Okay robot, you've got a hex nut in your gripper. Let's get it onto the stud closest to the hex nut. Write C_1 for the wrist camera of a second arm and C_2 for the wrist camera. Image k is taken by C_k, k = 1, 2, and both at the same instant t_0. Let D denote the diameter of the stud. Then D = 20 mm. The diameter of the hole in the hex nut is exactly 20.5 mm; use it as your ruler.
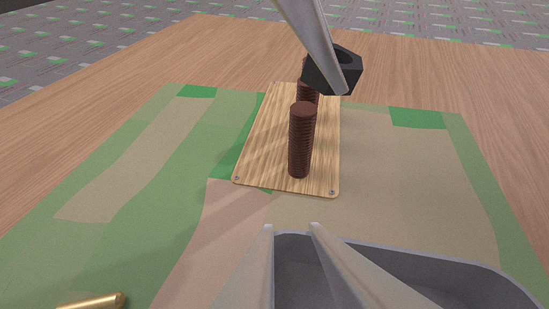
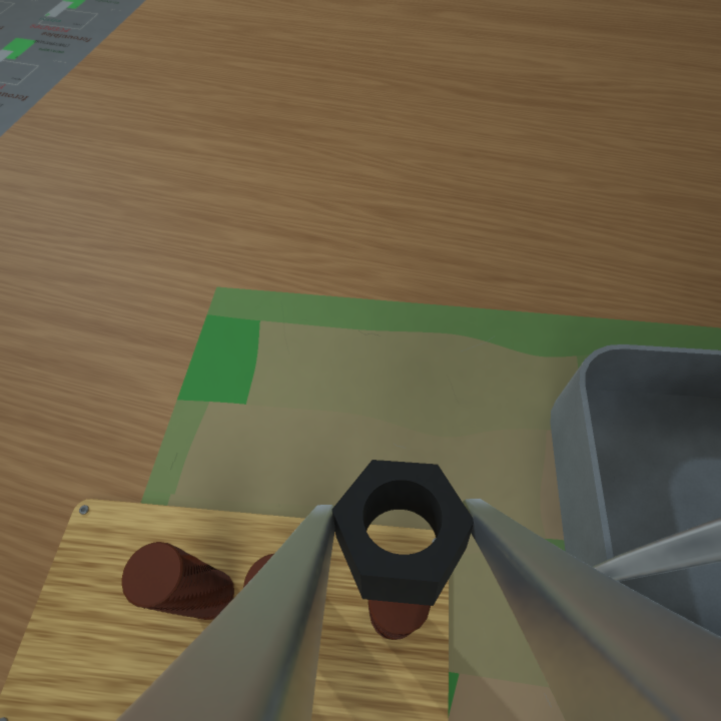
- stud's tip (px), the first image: (303, 108)
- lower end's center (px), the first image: (325, 81)
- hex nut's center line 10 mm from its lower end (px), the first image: (331, 66)
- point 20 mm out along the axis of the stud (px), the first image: (305, 81)
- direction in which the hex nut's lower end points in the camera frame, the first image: [-0.21, 0.67, 0.71]
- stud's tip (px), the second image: (399, 598)
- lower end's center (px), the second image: (400, 543)
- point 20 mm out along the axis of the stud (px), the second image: (402, 591)
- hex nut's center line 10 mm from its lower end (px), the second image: (401, 527)
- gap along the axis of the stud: 21 mm
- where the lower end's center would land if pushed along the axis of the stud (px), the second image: (397, 555)
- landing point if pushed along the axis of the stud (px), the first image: (321, 108)
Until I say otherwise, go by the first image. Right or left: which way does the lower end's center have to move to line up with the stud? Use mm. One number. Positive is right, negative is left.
-12
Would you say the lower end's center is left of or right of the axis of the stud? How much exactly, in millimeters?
12 mm right
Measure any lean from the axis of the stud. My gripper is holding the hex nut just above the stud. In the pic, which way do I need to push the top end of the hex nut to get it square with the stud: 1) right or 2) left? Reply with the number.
2
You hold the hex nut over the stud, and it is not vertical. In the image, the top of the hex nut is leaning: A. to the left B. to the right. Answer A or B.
B
